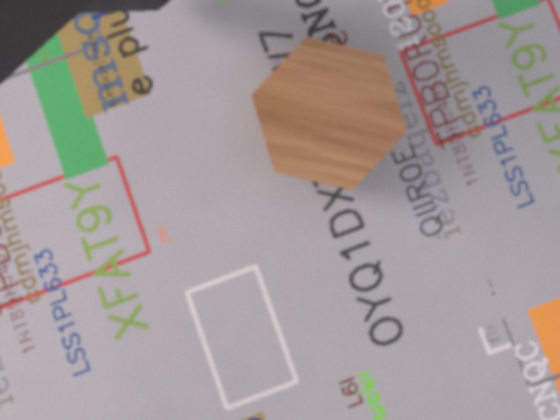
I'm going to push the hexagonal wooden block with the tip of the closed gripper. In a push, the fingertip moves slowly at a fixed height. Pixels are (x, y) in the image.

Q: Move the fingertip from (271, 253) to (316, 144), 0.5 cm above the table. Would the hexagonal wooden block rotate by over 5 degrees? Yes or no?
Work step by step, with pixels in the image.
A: In the image, it goes mostly up.
The center of mass is at (329, 114).
The push's line passes through the center of mass.
Pushing up, through the center of mass, slides it with almost no turn.
Answer: No
